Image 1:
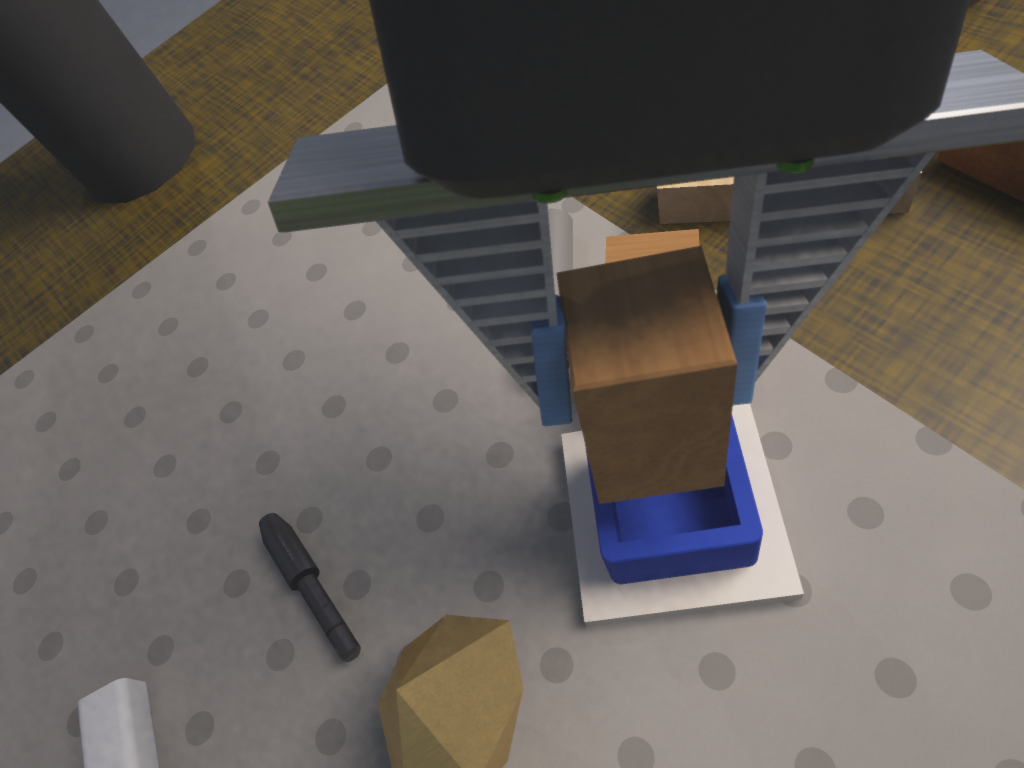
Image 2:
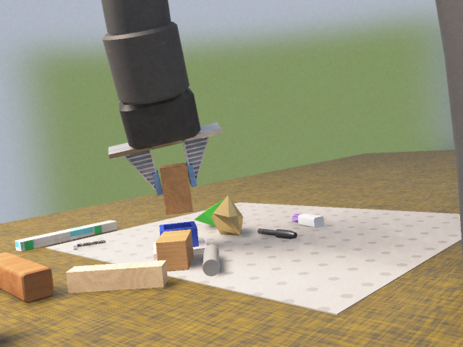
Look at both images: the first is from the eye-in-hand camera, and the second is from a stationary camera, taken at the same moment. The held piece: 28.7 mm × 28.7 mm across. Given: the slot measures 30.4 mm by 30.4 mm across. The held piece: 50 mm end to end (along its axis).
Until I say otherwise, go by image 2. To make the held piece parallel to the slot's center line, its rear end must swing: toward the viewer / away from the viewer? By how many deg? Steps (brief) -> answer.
If it were straight, the held piece would be seen about 82° from end-on
It's seen about 78° from end-on
Its rear end leans 82 - 78 = 4° toward the viewer, so its tip points away from the viewer
Answer: Away, 4 degrees
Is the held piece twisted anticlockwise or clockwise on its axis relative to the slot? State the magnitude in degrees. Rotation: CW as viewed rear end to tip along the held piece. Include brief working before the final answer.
Across its tip, its midline runs from (166, 212) to (191, 209)
Matched to the slot, that would run from (166, 212) to (191, 209)
So it's rolled about 0°
Answer: 0 degrees
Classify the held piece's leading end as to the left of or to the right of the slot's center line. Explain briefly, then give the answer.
Tip at (178, 210), slot at (177, 225)
Gap along the axis ≈ 16.8 mm
Pushed straight in, it lands at (180, 226)
Its miss has a component of 2.6 px to the right
Scale that way ≈ 0.92 px/mm
Offset = 2.6 / 0.92 = 2.8 mm
Answer: Right
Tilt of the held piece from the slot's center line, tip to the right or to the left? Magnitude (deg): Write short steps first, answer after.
Tip at (178, 210)
50 mm back along its center line: (172, 165)
If it were straight, that would be at (174, 165)
The difference has a component of 1.8 px to the left
At about 0.93 px/mm, that's 1.8 / 0.93 = 1.9 mm
Its rear end leans asin(1.9 / 50) = 2° that way, so its tip points to the right
Answer: Right, 2 degrees
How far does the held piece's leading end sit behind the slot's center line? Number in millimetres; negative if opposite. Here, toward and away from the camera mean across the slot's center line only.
-2.7
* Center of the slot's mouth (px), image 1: (667, 477)
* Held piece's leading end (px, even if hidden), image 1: (650, 442)
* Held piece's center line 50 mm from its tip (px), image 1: (639, 314)
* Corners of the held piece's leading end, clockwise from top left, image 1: (587, 404), (695, 387), (720, 485), (602, 502)
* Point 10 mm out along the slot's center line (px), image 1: (665, 462)
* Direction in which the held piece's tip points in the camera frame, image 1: [0.20, 0.54, 0.82]
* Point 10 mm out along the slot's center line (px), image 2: (176, 216)
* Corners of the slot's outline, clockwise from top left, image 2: (163, 225), (190, 222), (192, 226), (164, 229)
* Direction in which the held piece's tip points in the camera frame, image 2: [0.11, 0.98, 0.14]
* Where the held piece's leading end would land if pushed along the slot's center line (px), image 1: (654, 469)
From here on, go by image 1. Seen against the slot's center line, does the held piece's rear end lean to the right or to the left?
Right
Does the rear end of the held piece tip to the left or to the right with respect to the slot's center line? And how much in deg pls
Right, 2 degrees
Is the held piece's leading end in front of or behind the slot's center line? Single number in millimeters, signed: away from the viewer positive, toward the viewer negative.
2.7
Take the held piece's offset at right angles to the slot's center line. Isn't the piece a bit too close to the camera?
No
